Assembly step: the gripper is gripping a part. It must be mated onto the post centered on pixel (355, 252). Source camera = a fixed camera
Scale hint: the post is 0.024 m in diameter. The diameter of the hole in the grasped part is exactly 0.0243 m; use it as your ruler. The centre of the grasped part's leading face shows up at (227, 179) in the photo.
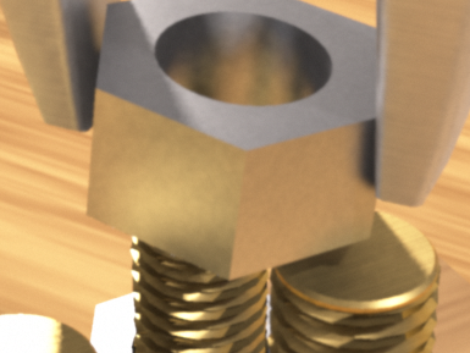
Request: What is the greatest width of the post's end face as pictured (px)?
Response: 157 px
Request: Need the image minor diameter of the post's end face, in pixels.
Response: 92 px
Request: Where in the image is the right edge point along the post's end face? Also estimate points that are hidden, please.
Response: (434, 256)
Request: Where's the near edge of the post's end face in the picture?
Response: (357, 301)
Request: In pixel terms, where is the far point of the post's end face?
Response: (354, 208)
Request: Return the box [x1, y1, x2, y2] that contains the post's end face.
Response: [278, 208, 434, 301]
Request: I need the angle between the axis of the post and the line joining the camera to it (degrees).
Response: 55 degrees
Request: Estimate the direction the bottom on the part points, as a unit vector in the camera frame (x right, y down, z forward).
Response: [-0.11, 0.89, 0.44]
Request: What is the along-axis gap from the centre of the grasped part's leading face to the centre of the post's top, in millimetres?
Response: 7.1 mm
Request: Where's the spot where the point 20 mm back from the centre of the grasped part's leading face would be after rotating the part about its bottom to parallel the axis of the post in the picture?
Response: (229, 54)
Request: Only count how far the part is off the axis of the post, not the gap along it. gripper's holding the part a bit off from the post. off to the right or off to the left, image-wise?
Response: to the left
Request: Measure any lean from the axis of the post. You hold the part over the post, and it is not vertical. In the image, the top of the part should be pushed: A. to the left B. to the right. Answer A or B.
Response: A
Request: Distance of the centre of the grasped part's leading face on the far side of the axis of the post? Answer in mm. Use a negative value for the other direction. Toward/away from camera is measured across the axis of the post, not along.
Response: 6.2
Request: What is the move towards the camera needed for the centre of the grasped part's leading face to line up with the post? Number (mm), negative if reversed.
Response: 6.2
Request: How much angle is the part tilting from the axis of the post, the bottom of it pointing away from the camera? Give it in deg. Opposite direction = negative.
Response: 2
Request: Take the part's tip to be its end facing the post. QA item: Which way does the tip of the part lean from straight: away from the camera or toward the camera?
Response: The tip leans 2° away from the camera.
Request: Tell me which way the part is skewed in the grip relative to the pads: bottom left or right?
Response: left
